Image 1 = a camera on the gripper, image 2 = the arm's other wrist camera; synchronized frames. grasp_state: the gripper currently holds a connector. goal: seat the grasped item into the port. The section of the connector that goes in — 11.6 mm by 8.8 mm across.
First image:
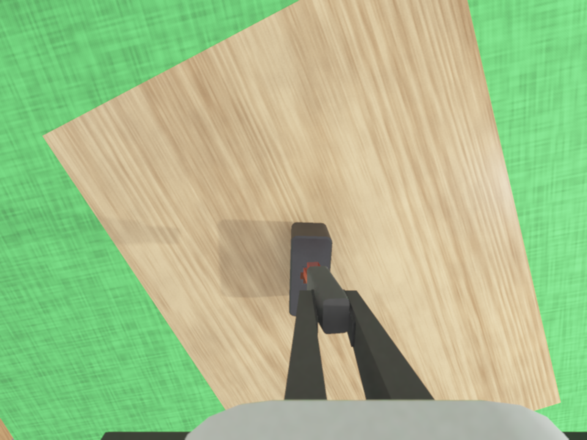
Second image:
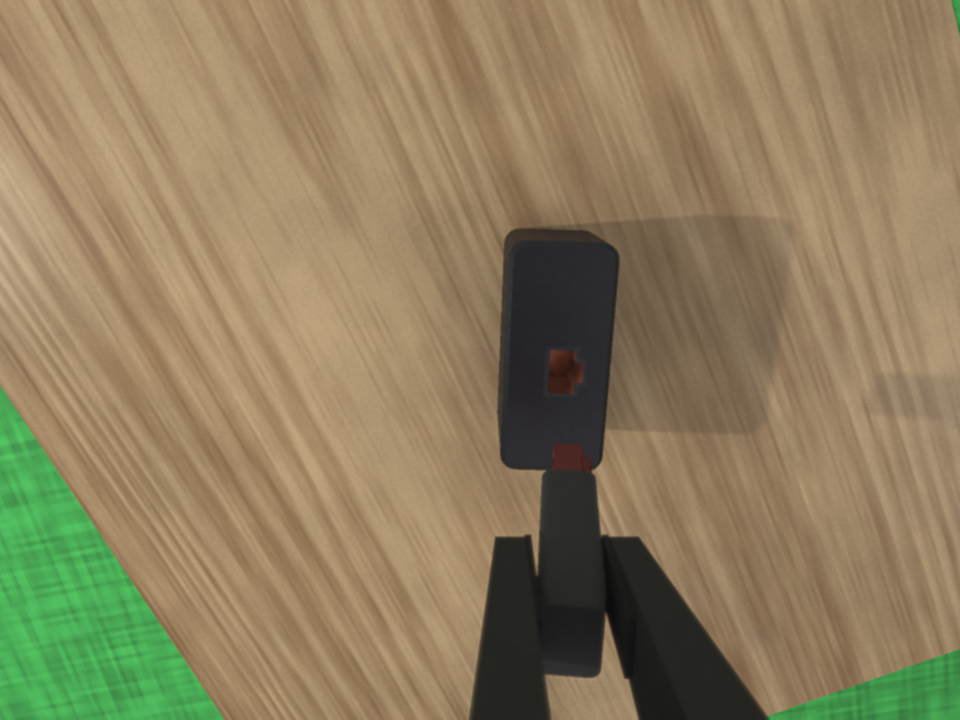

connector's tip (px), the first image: (312, 271)
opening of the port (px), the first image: (308, 275)
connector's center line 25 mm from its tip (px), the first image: (320, 287)
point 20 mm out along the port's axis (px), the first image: (310, 290)
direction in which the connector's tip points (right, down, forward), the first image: [-0.11, -0.15, 0.98]
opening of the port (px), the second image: (561, 372)
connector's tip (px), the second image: (566, 464)
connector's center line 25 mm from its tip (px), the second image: (568, 528)
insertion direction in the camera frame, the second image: [0.00, -0.28, 0.96]
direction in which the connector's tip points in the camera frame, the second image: [0.11, -0.39, 0.91]
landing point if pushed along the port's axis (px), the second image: (556, 427)
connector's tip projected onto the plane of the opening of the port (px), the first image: (310, 255)

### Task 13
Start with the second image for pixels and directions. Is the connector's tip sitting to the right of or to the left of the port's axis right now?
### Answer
left

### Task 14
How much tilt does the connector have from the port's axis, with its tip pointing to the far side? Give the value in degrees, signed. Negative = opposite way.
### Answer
-5

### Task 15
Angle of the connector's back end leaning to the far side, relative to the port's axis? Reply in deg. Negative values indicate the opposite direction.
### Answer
+5

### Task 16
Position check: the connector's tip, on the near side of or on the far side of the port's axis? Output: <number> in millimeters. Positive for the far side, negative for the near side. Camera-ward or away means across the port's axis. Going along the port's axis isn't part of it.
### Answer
+15

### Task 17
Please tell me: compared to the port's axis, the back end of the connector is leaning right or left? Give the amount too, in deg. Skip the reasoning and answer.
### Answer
8° left

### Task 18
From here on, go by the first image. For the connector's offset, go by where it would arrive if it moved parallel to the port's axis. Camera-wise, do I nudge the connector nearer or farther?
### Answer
farther
